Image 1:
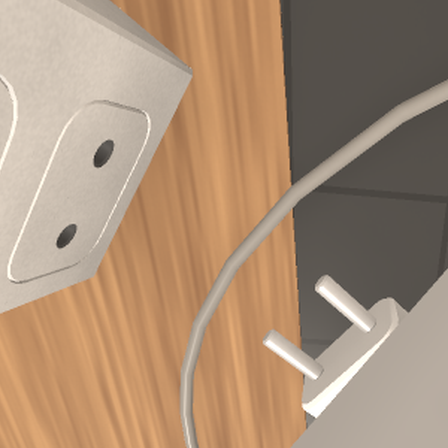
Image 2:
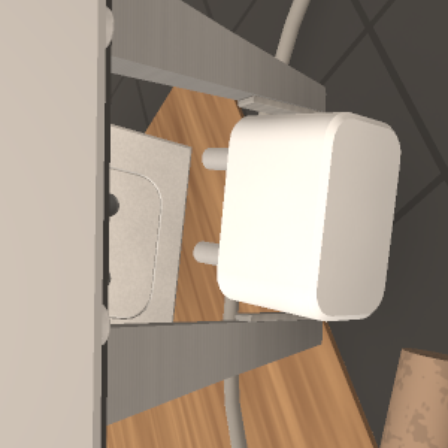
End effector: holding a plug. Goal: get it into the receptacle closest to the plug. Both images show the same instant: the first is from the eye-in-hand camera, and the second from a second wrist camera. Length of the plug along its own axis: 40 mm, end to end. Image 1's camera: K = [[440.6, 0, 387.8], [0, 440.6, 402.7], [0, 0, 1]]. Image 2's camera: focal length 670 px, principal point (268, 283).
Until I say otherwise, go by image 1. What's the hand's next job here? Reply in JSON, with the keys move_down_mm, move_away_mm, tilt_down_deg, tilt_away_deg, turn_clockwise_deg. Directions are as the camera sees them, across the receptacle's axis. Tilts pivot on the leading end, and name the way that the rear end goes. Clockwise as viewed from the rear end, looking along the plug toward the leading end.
{"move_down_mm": 5.5, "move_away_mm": 1.1, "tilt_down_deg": -4, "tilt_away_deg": -11, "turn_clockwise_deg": 6}
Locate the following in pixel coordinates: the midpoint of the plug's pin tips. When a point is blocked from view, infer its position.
(292, 309)
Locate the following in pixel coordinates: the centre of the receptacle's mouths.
(84, 196)
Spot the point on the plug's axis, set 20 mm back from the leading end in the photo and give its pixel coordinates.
(355, 359)
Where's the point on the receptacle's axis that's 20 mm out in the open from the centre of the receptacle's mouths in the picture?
(178, 260)
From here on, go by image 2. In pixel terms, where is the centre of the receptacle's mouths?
(104, 241)
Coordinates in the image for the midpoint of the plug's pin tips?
(204, 205)
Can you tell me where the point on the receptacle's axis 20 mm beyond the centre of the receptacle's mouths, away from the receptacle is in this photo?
(140, 237)
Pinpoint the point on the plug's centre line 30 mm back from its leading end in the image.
(315, 216)
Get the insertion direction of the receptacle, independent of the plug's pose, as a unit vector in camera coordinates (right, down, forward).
[-0.62, -0.01, 0.79]
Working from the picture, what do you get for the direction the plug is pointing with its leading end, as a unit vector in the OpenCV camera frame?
[-0.71, -0.14, 0.69]
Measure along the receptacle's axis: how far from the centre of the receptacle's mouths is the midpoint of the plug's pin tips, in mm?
45 mm
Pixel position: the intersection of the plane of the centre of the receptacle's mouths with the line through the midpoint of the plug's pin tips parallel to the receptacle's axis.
(109, 220)
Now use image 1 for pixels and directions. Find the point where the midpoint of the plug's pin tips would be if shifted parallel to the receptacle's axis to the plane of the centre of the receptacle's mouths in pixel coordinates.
(97, 171)
